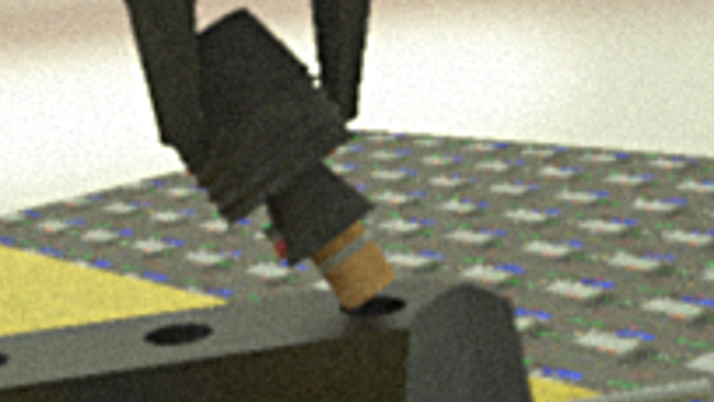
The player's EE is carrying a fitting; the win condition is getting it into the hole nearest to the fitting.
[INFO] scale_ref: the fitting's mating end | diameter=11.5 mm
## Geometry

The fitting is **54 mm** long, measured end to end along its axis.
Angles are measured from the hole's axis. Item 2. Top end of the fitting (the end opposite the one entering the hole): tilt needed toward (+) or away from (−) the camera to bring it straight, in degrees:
11°

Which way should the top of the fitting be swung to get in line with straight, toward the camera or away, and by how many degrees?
Toward the camera, 11°

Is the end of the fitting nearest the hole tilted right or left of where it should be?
right

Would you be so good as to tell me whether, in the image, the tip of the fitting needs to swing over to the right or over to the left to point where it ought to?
It needs to swing 31° over to the left.
